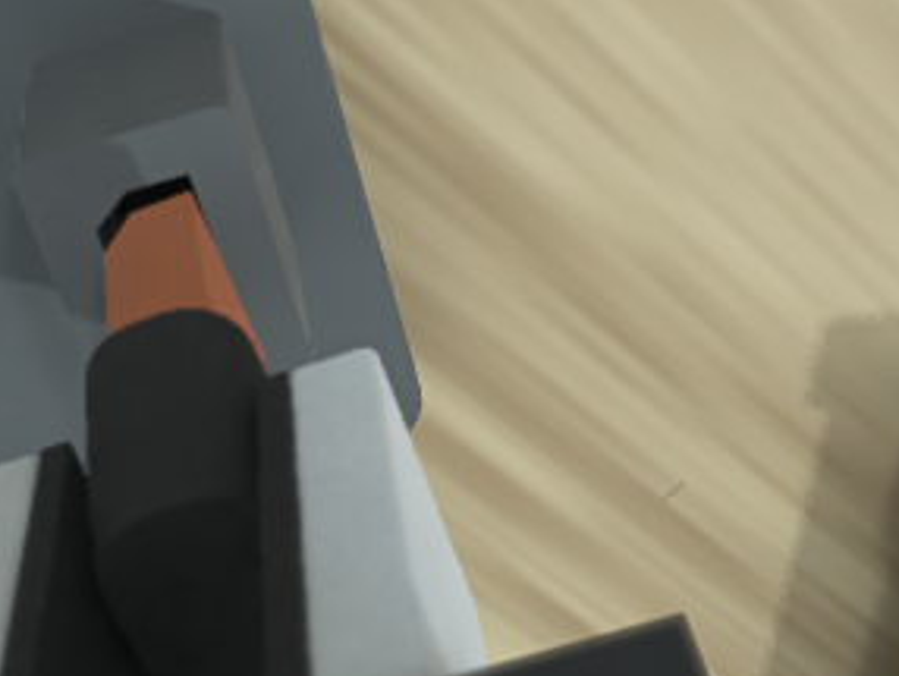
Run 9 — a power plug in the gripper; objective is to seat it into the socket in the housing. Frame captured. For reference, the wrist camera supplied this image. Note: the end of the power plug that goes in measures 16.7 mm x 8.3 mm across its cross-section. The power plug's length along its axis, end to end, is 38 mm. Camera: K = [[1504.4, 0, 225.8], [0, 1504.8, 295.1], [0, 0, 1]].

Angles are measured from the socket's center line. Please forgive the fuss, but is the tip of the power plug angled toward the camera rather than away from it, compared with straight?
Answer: Yes
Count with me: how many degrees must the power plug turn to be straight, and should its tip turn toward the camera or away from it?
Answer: 2 degrees, away from the camera.
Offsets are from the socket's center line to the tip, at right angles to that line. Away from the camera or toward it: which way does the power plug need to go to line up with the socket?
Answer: away
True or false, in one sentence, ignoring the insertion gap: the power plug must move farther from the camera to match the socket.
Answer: True, it must move farther from the camera.
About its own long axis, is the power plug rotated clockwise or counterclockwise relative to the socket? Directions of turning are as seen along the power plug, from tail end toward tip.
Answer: Counterclockwise
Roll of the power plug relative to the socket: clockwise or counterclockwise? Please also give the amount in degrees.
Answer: Counterclockwise, 4 degrees
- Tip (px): [179, 291]
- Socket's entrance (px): [169, 275]
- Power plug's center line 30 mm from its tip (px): [212, 536]
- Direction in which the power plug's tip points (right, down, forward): [-0.10, -0.53, 0.84]
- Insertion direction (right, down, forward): [-0.04, -0.51, 0.86]
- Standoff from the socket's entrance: 5.2 mm
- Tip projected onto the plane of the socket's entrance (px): [178, 260]
